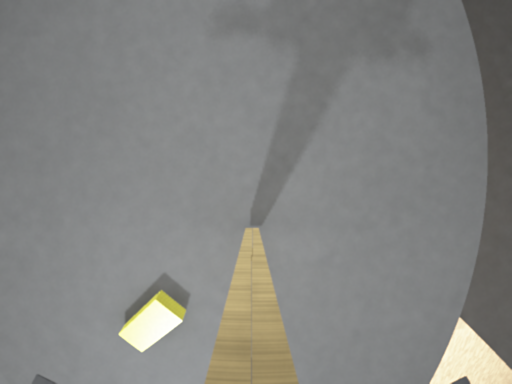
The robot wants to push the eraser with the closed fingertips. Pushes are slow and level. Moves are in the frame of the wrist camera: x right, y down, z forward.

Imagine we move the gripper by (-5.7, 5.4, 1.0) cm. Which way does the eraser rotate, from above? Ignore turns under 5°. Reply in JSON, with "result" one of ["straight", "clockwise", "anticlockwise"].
{"result": "straight"}

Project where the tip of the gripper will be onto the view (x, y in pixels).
(160, 312)
